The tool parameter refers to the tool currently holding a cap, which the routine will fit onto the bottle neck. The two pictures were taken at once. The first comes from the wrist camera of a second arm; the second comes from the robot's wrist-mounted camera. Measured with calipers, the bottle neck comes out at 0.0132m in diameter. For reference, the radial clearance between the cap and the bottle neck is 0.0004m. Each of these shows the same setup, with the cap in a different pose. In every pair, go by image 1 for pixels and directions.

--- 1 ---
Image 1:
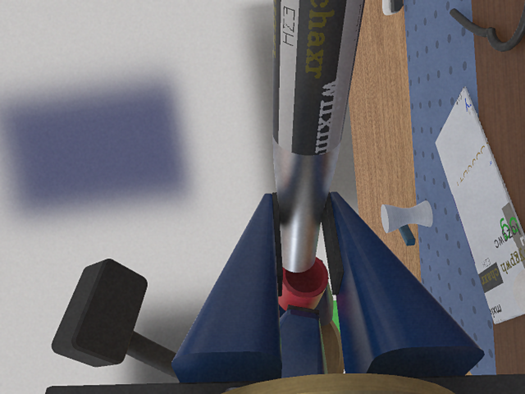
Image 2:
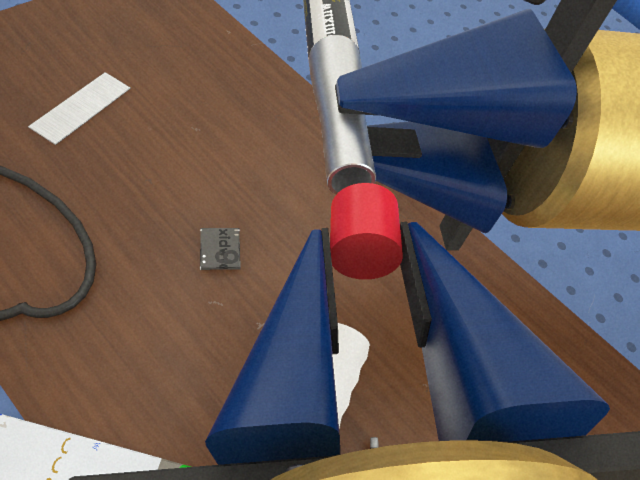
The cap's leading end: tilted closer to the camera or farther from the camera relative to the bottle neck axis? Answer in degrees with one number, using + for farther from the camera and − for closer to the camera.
-6
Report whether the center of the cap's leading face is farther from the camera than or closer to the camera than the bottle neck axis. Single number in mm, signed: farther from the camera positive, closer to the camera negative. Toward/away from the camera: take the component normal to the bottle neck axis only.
-2.8
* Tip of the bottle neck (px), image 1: (296, 256)
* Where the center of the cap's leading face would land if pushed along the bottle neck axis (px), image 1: (305, 264)

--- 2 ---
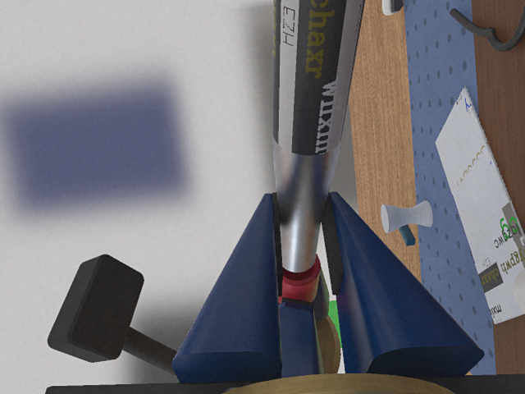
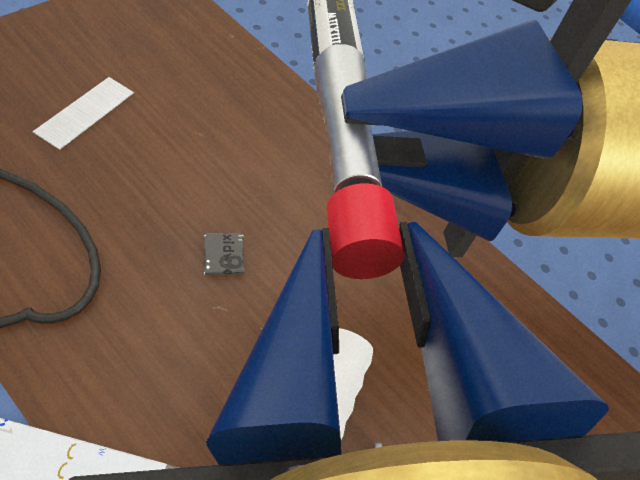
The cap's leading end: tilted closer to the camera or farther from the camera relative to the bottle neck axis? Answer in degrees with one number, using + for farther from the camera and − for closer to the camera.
0
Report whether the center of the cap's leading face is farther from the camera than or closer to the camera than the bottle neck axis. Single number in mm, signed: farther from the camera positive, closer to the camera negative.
0.0
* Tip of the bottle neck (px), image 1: (296, 256)
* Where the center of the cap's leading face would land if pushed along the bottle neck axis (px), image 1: (296, 256)

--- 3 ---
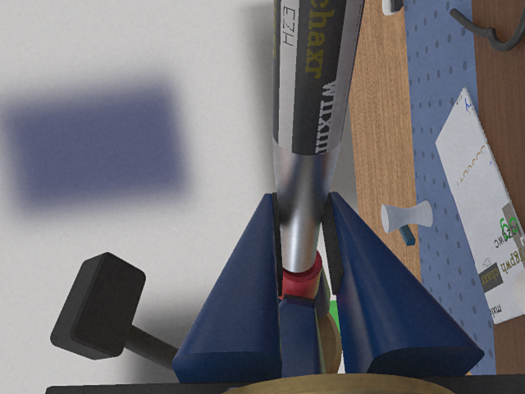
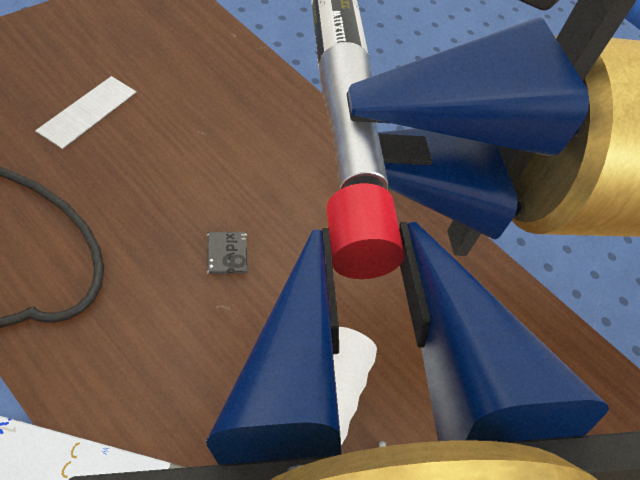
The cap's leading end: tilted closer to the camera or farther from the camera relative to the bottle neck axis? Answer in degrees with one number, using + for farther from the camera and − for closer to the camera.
0
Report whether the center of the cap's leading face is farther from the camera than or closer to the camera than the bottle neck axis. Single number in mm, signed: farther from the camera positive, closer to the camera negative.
1.7
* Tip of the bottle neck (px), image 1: (296, 256)
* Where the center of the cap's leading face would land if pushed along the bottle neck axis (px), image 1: (298, 252)

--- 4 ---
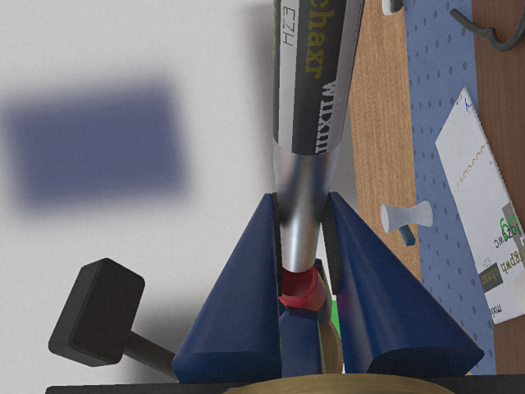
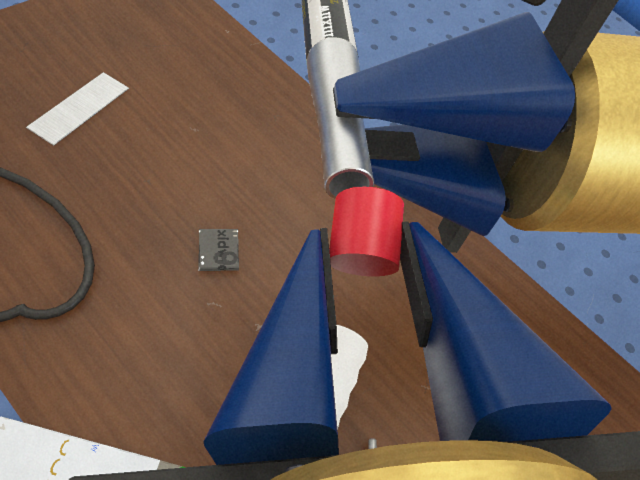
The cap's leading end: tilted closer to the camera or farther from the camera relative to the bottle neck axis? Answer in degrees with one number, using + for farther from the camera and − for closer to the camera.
-11
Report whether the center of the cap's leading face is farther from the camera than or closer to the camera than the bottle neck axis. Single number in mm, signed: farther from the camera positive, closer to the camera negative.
-4.6
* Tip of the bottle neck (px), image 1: (296, 256)
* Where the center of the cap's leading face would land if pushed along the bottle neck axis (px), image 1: (294, 267)
